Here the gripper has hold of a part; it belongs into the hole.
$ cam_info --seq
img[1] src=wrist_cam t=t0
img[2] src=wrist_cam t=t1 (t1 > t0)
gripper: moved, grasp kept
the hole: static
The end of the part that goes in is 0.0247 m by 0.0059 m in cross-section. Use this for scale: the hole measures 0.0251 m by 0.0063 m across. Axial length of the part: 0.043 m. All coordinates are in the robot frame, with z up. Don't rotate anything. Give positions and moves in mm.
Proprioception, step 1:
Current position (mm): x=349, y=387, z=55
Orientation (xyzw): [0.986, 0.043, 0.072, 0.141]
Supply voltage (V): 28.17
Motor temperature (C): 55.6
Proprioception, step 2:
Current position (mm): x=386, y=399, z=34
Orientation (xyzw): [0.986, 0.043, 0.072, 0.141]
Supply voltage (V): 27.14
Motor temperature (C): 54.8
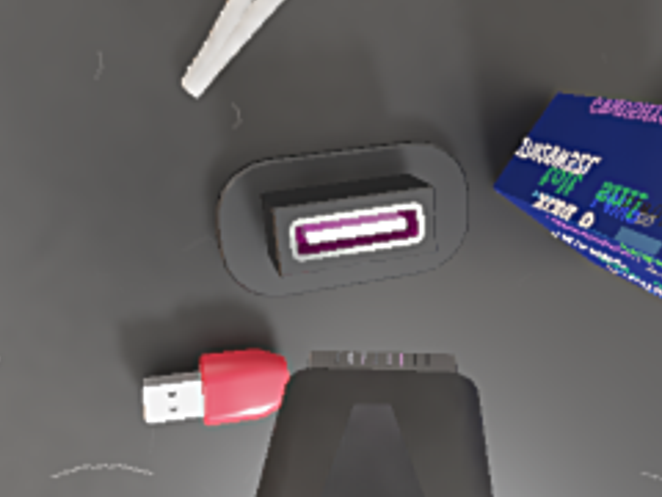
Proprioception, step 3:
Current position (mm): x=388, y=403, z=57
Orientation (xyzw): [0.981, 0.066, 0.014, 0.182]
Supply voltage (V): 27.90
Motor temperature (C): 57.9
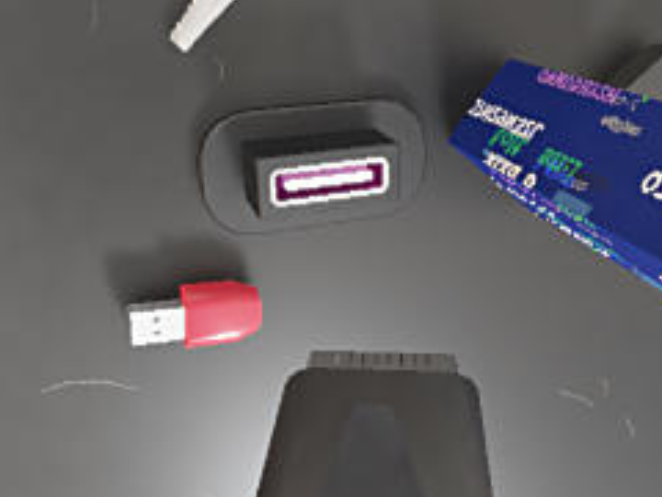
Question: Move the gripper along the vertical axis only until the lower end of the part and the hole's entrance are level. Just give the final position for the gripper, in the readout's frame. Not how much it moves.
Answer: x=388, y=403, z=9
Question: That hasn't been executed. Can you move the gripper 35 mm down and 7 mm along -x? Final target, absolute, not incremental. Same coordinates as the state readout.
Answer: x=381, y=403, z=22
